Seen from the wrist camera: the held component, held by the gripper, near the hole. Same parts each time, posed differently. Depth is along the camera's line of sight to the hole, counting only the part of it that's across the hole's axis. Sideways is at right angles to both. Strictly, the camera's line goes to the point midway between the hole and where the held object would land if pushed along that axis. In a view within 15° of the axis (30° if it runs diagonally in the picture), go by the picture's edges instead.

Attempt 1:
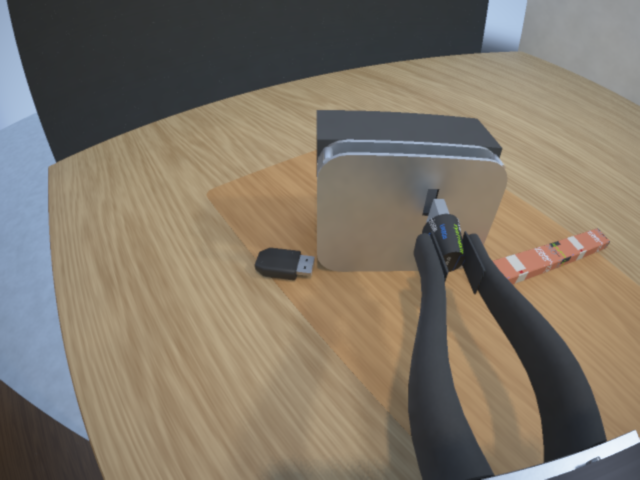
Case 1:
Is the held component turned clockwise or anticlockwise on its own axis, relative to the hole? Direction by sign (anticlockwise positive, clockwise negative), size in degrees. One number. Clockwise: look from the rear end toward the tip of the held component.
0
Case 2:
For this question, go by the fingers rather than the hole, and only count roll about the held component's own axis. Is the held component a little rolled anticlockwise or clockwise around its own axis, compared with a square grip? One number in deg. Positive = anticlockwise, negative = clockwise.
0
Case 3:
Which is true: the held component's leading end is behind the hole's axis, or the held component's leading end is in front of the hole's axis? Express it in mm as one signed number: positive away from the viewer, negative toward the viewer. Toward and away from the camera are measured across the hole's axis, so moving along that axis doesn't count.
2
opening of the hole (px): (430, 202)
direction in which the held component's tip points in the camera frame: [-0.01, -0.76, 0.65]

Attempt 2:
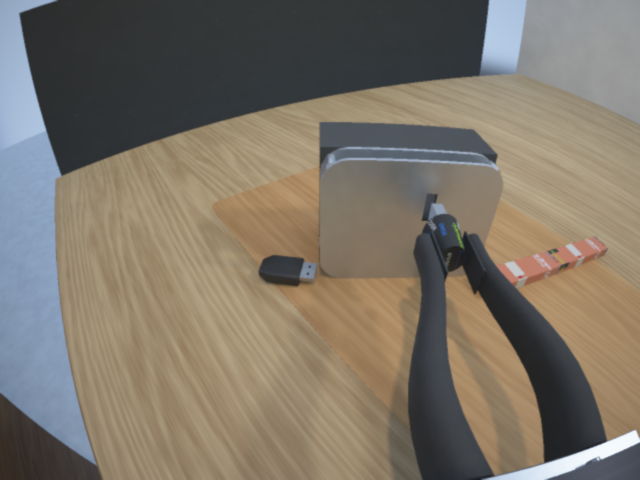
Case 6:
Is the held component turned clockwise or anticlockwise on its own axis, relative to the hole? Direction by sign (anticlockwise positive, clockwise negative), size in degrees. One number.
0
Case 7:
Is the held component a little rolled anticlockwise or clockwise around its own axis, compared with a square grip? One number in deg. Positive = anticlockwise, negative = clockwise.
0
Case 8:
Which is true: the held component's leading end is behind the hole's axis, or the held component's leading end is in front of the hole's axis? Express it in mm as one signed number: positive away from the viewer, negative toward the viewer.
0
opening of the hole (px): (429, 207)
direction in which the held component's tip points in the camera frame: [0.00, -0.63, 0.78]

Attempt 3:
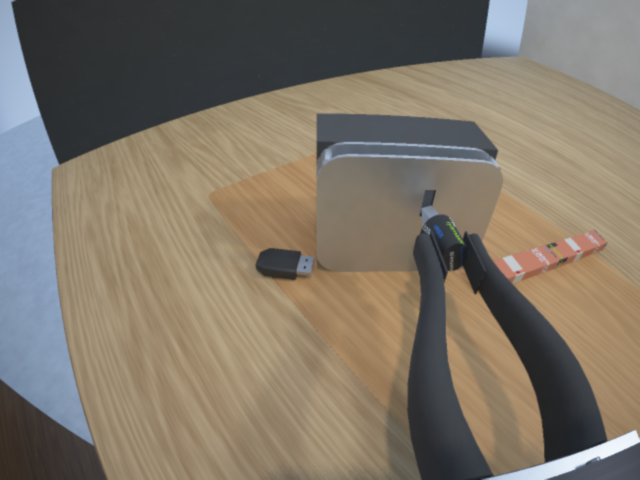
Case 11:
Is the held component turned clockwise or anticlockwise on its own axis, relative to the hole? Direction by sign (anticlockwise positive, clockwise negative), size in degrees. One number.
13
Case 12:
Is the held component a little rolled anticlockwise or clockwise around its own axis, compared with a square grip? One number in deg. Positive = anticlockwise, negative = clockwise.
13
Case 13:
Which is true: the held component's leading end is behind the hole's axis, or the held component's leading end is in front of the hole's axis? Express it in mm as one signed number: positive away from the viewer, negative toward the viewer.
3
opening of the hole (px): (427, 203)
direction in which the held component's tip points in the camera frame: [-0.15, -0.55, 0.82]

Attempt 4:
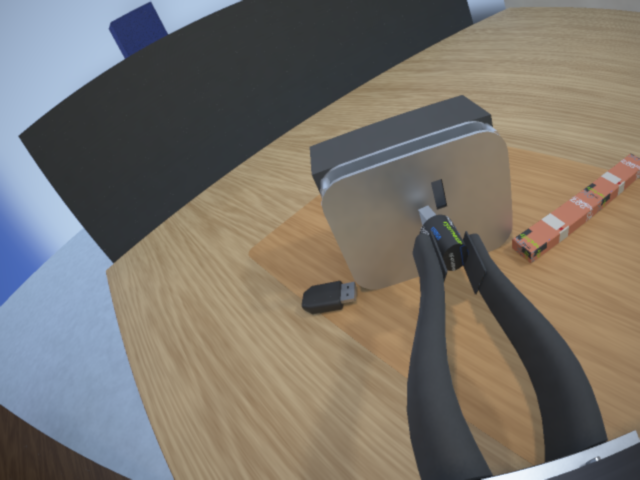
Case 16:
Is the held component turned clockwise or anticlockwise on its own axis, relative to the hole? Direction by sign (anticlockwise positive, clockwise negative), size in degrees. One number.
0
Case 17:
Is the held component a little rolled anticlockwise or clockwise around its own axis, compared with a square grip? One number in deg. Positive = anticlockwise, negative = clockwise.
22
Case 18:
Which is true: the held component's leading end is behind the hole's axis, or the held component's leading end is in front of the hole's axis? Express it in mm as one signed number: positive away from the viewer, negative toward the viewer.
7
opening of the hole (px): (439, 194)
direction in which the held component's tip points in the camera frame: [-0.17, -0.55, 0.81]

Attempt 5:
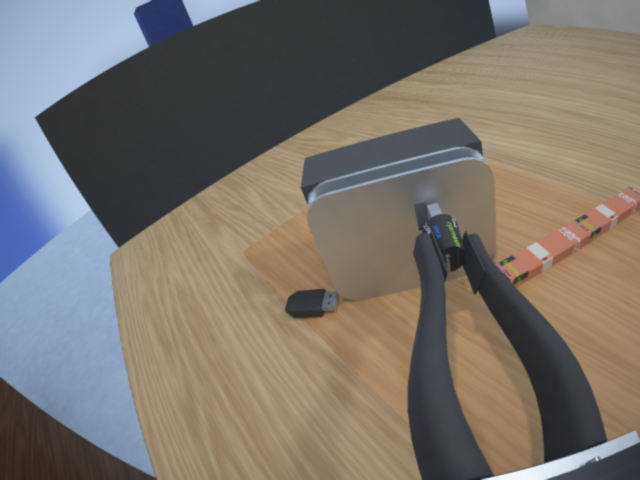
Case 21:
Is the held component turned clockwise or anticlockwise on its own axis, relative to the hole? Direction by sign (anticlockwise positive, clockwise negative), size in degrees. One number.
-1
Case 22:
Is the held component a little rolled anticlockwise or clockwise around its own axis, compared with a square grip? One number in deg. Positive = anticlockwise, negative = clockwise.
17
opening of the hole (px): (422, 216)
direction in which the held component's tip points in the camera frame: [0.00, -0.63, 0.78]

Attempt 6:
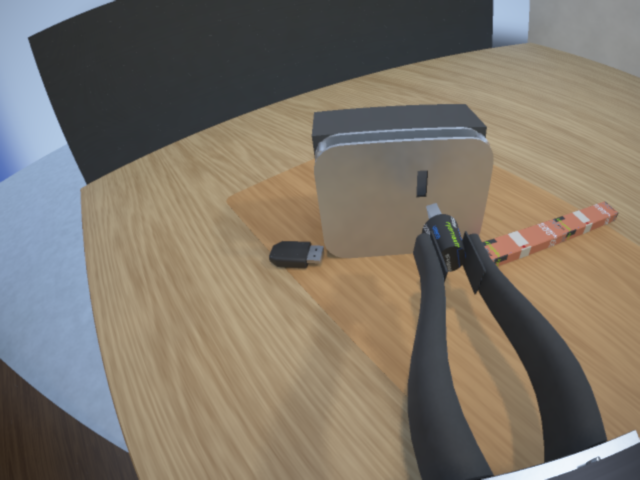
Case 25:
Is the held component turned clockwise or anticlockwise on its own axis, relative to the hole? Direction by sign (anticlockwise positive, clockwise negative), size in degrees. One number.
14
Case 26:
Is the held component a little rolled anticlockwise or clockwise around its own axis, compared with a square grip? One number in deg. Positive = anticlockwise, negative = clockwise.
21
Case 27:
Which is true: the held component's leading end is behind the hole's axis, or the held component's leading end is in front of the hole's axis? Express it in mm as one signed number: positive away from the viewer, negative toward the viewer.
7
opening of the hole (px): (422, 184)
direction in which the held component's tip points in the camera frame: [0.00, -0.63, 0.78]

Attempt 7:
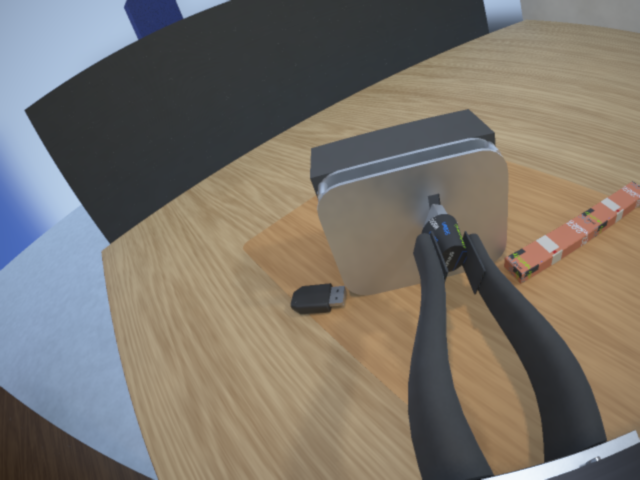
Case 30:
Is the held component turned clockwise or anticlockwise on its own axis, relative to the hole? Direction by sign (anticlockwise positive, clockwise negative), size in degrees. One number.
-26
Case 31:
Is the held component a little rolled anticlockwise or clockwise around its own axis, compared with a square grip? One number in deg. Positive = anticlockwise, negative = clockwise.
-9
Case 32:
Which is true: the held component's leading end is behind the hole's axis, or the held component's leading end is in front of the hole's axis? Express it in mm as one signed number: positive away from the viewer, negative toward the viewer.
4
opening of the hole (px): (435, 208)
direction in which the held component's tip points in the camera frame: [-0.04, -0.61, 0.79]

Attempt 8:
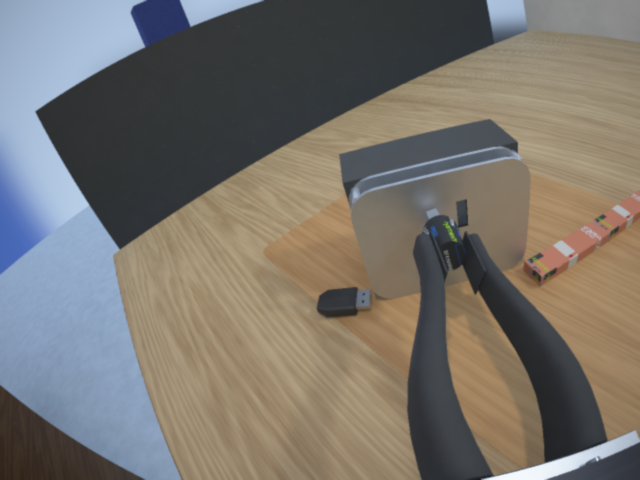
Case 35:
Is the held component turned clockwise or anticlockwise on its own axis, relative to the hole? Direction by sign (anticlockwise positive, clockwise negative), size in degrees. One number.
8
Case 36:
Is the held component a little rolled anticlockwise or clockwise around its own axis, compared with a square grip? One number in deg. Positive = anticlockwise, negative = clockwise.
25
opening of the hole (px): (462, 213)
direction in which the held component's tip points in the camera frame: [0.06, -0.49, 0.87]
